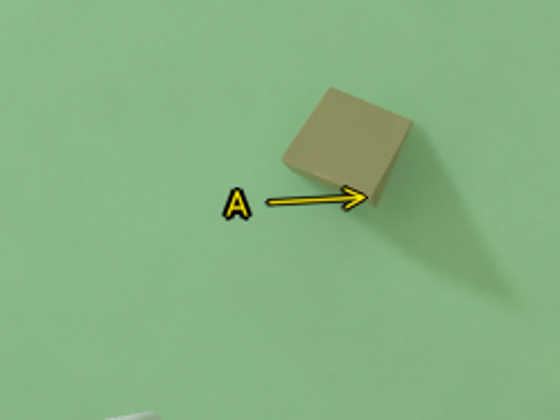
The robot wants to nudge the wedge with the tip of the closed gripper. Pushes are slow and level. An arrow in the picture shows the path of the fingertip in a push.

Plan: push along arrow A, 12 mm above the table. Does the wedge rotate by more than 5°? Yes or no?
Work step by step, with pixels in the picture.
The push goes from (269, 202) to (363, 197).
In the picture, it goes mostly right.
The center of mass is at (345, 155).
The push's line passes below the center of mass.
Pushing right, below the center of mass, turns it counterclockwise.
Answer: Yes
